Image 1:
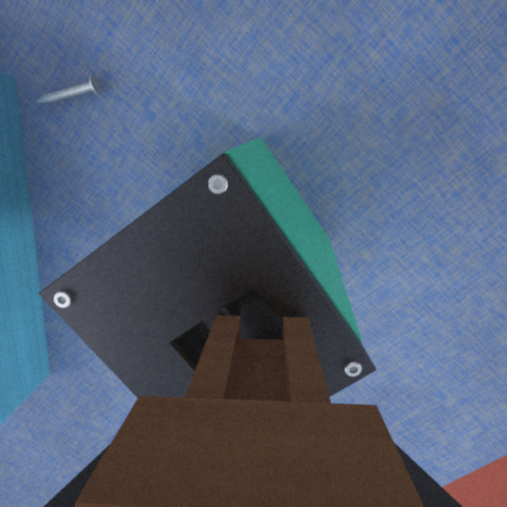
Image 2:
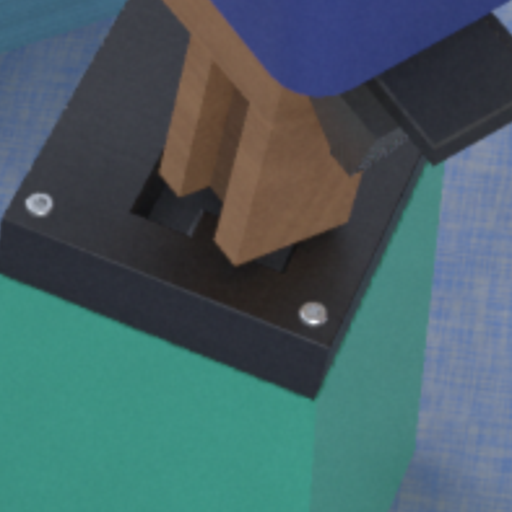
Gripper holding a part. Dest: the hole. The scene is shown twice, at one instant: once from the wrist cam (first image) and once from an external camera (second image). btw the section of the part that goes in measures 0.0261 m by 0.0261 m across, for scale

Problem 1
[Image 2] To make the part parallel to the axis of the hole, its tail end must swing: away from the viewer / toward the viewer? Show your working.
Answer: If it were straight, the part would be seen about 39° from end-on
It's seen about 44° from end-on
Its tail end leans 44 - 39 = 5° away from the viewer, so its tip points toward the viewer
Answer: Toward
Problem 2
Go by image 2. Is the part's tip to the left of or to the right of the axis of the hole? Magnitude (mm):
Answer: Right, 3.7 mm
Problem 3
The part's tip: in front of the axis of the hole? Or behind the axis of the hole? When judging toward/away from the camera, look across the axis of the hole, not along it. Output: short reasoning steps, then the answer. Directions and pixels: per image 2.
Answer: Image 2: tip at (252, 199), hole at (236, 184)
Image 1: tip at (261, 357), hole at (243, 353)
Let g be the gap along the axis, d the offset away from image 2's camera, and s the offset to the right in image 2
s ≈ 3.7 mm
In image 2 it looks -2.0 mm out along the axis: 0.64 g + 0.77 d = -2.0
In image 1 it looks 0.7 mm out along the axis: 0.54 g - 0.55 d - 0.63 s = 0.7
Solving: g = 1.6 mm, d = -3.9 mm
Answer: In front
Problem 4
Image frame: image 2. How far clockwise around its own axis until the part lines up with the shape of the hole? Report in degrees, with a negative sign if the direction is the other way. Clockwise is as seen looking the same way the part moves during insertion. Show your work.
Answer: Across its tip, its midline runs from (216, 156) to (289, 243)
Matched to the hole, that would run from (192, 175) to (313, 223)
So it's rolled about 35° clockwise
Answer: -35
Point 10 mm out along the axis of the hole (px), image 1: (242, 374)
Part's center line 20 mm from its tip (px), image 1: (259, 400)
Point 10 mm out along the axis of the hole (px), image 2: (244, 152)
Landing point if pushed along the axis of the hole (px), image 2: (251, 204)
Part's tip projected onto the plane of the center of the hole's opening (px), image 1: (261, 353)
